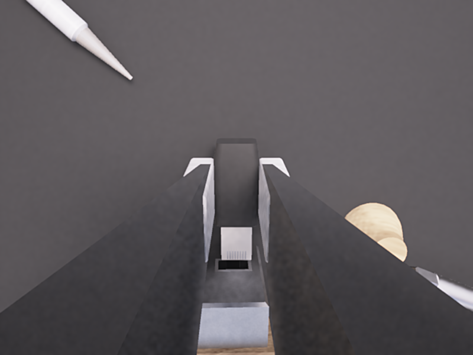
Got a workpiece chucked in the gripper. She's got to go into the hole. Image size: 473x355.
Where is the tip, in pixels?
(236, 255)

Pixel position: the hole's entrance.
(233, 264)

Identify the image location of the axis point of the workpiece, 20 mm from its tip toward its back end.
(236, 209)

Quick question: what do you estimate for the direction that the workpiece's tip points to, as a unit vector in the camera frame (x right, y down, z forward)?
[0.00, 0.95, 0.31]

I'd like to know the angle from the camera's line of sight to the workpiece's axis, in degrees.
60 deg

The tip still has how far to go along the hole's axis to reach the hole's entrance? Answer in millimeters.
2.4 mm

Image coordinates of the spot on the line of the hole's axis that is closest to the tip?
(233, 259)

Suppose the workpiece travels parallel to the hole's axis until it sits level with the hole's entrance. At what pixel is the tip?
(236, 261)

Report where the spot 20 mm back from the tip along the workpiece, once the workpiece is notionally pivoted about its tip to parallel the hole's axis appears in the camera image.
(236, 209)

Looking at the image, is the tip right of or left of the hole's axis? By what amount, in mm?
right, 1.3 mm

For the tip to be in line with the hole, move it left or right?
left

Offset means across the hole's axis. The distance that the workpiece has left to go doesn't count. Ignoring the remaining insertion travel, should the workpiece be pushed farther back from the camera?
No.

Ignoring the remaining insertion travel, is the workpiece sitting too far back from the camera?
Yes.
